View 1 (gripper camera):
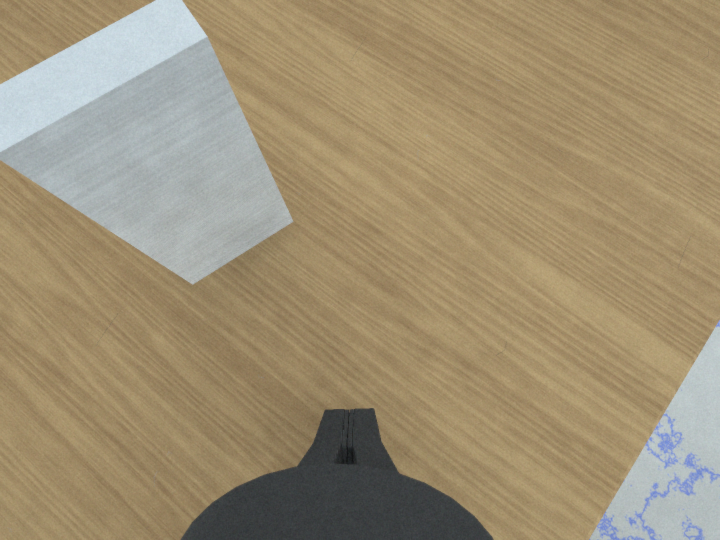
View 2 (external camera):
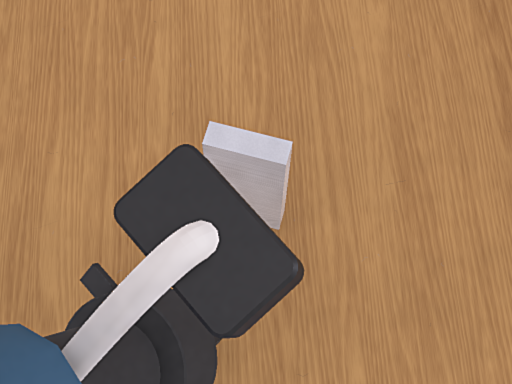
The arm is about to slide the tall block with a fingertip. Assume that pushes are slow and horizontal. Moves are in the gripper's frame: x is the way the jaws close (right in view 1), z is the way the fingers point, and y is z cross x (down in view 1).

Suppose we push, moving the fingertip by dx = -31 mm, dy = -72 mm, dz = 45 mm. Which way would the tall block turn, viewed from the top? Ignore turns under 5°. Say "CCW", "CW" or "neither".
CCW

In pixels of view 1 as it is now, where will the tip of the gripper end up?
[265, 197]

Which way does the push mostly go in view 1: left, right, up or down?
up
